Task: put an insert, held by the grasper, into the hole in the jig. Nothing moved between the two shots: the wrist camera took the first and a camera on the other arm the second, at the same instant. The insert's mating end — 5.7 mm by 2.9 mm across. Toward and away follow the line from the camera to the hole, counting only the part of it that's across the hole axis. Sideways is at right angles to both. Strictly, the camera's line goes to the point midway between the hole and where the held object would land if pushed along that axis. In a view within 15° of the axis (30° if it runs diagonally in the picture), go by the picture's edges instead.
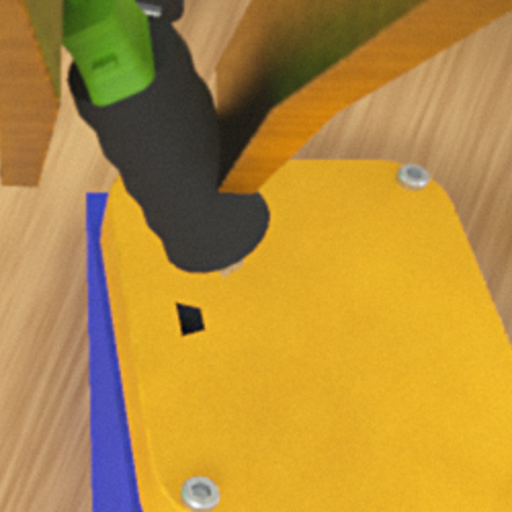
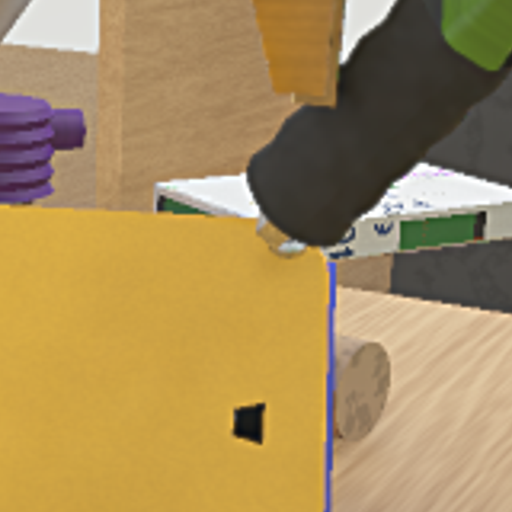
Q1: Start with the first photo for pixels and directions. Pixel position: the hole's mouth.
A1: (190, 319)
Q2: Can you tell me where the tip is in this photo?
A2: (231, 258)
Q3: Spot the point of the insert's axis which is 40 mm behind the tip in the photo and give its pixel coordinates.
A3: (104, 30)
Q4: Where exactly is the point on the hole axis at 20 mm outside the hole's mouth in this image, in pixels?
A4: (221, 222)
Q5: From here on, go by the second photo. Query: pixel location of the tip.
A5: (267, 228)
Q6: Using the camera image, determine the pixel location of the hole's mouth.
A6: (248, 422)
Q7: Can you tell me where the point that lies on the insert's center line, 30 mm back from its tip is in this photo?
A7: (433, 56)
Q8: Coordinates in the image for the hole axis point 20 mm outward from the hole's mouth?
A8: (253, 305)
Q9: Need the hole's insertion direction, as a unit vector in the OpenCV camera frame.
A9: [0.00, 0.66, 0.75]
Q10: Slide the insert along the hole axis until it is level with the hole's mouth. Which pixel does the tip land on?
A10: (260, 365)
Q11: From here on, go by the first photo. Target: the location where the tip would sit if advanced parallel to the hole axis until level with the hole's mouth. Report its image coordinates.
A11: (193, 368)
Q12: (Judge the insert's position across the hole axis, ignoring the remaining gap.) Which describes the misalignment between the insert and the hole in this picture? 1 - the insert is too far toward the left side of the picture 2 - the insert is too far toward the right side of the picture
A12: 2
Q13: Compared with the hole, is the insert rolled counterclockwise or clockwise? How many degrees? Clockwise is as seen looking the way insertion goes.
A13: Clockwise, 3.1°
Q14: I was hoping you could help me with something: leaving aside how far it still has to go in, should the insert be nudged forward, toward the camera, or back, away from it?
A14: back
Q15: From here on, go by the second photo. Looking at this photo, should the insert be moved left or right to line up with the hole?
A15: It should be moved left.
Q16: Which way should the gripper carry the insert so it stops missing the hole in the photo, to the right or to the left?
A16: It should carry it to the left.
